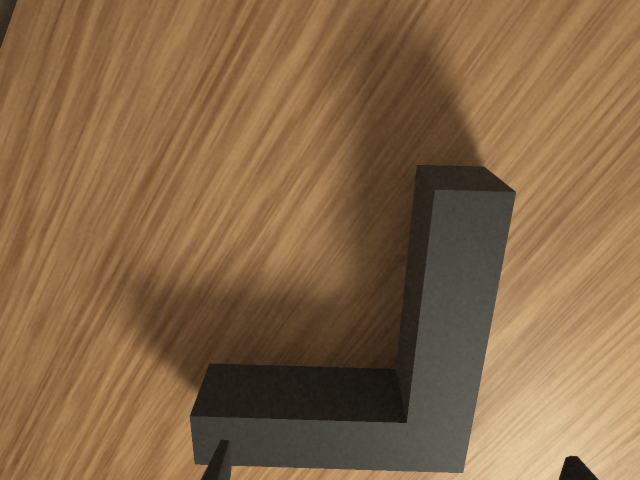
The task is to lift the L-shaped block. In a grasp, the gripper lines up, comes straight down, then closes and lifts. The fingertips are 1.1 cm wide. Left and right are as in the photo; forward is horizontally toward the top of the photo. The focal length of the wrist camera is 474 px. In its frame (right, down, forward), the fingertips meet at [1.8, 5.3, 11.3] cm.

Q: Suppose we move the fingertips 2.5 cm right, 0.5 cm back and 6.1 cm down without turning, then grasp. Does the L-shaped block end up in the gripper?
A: Yes

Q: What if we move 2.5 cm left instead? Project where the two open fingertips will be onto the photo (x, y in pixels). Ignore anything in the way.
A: [127, 454] and [456, 469]

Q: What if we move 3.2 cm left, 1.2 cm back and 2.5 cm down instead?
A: [143, 418] and [407, 430]
